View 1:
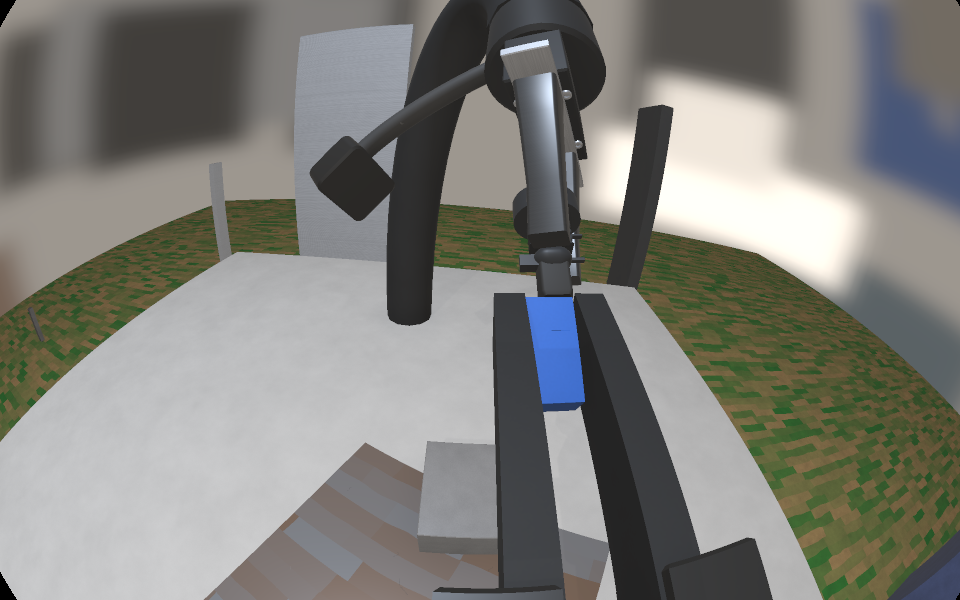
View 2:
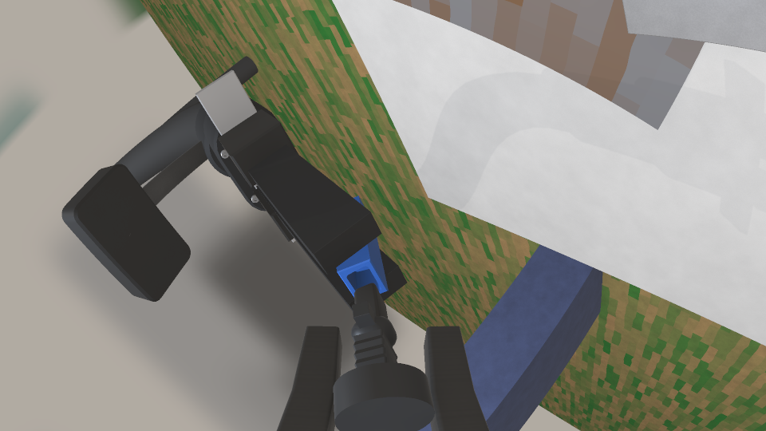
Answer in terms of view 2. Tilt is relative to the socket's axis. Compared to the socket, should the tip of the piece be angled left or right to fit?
Left.
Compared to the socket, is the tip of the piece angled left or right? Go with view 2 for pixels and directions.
Right.
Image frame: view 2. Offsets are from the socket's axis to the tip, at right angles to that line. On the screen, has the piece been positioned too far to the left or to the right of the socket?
It has been positioned too far to the right.
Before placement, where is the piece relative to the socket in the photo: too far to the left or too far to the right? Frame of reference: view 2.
It's too far to the right.
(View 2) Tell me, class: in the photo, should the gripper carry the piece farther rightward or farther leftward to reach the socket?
It should carry it farther leftward.
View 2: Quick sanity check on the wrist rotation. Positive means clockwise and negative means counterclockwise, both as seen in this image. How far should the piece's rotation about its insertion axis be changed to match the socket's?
-4°
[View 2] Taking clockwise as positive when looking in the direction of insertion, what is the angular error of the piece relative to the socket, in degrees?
4°
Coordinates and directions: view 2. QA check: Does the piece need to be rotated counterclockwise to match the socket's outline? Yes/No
Yes
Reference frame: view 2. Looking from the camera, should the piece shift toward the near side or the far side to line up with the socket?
Near side
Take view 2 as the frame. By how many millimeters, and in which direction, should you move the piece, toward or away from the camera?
4.1 mm toward the camera
